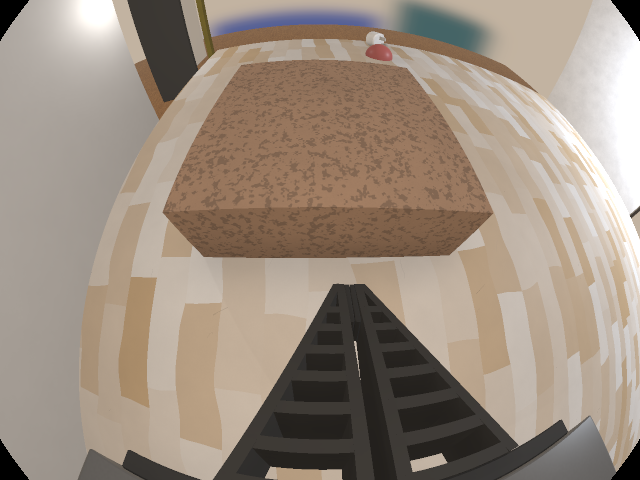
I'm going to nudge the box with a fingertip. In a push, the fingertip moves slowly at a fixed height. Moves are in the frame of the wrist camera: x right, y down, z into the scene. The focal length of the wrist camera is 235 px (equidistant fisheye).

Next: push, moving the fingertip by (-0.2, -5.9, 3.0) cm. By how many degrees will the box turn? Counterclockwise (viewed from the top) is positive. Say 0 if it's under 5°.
0

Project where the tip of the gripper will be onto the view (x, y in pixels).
(338, 183)

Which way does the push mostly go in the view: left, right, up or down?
up

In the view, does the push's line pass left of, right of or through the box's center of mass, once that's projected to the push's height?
Through it
